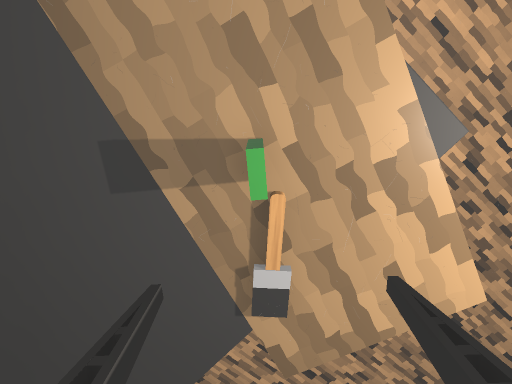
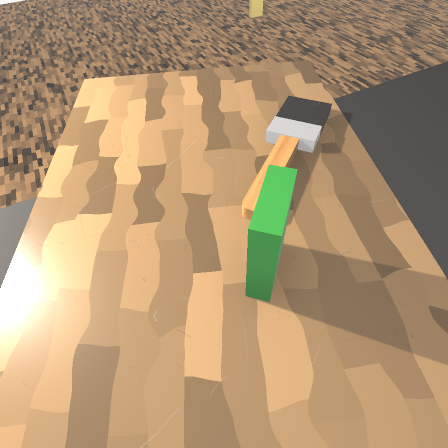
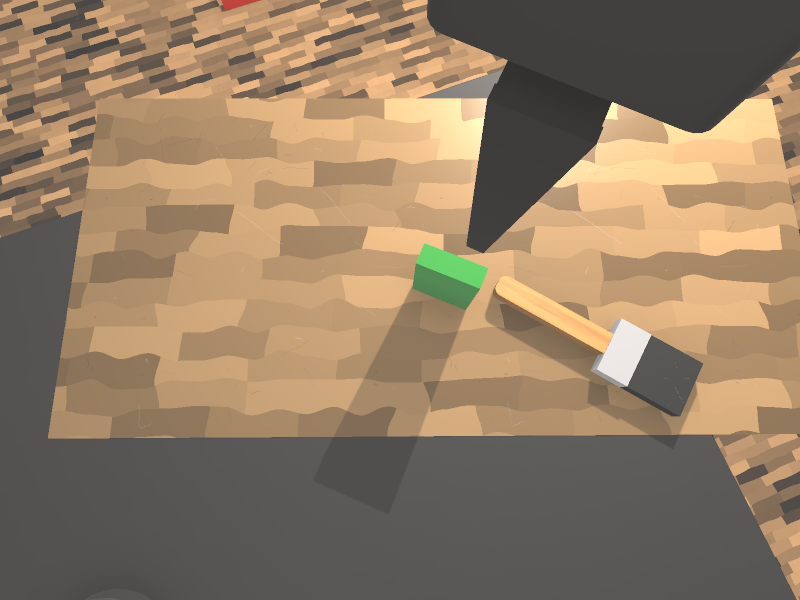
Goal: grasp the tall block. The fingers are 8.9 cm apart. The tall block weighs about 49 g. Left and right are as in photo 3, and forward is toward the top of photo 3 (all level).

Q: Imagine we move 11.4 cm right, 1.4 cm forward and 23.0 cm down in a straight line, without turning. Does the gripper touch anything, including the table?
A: Yes.
